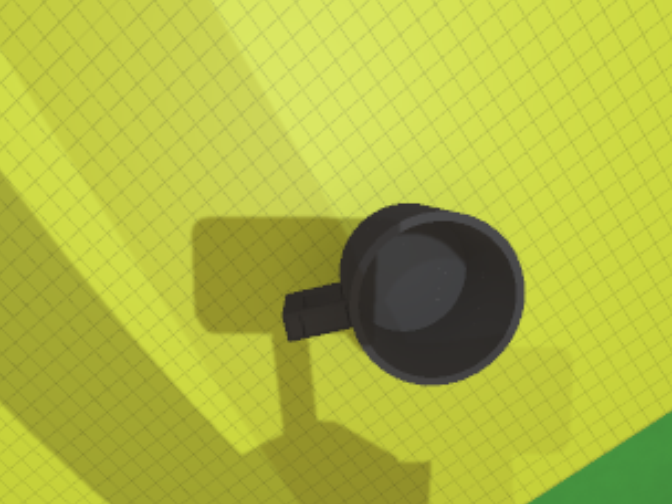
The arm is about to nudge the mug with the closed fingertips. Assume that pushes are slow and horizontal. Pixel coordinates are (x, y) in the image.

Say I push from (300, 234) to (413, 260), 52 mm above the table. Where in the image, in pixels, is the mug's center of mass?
(403, 286)

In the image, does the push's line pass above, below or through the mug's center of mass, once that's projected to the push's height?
Above it

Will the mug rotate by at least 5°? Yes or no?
Yes
